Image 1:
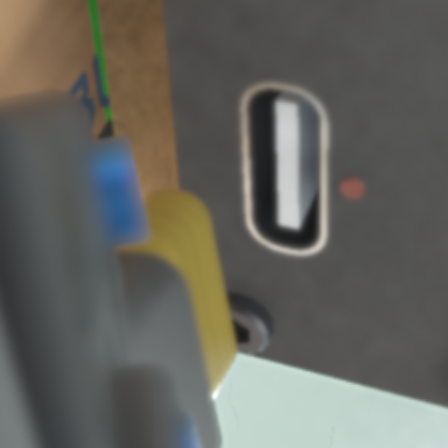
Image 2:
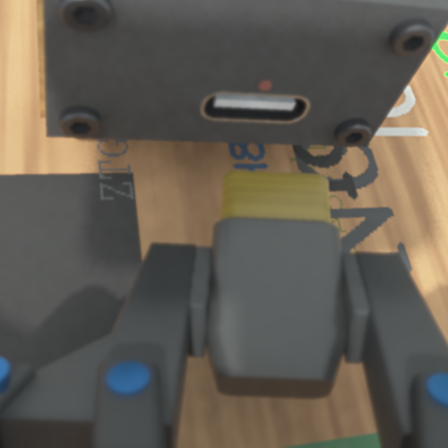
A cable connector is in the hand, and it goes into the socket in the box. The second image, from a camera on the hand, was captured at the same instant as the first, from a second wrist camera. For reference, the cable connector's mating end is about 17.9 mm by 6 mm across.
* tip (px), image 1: (191, 280)
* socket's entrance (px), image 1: (284, 172)
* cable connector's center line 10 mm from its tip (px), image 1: (143, 349)
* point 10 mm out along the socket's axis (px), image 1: (245, 248)
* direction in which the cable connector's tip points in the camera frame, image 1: [0.46, -0.51, 0.73]
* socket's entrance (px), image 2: (255, 108)
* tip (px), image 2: (275, 181)
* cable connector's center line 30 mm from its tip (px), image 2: (274, 353)
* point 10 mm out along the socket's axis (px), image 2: (265, 155)
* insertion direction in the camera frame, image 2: [-0.15, -0.84, 0.52]
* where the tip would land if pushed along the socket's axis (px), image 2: (263, 122)
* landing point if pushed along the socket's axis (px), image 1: (243, 185)
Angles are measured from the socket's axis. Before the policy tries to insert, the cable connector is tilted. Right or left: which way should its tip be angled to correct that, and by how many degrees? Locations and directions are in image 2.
Left, 9 degrees
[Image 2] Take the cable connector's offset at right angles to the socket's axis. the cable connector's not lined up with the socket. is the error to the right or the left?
to the right
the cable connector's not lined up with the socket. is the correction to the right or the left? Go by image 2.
to the left
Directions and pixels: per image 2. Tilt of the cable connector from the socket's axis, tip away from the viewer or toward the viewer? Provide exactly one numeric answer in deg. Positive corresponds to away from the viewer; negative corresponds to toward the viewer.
4
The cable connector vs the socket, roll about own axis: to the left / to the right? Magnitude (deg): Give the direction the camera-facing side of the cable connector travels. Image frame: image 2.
left, 11°
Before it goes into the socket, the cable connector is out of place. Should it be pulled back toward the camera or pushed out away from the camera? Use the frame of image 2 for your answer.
Pulled back
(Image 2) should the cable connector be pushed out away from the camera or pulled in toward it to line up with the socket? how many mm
pulled in toward the camera, 4.5 mm
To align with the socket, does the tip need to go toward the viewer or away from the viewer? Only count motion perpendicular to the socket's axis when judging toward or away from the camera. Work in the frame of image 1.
toward
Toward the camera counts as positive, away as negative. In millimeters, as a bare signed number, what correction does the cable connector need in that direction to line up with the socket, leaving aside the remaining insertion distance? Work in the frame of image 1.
3.8
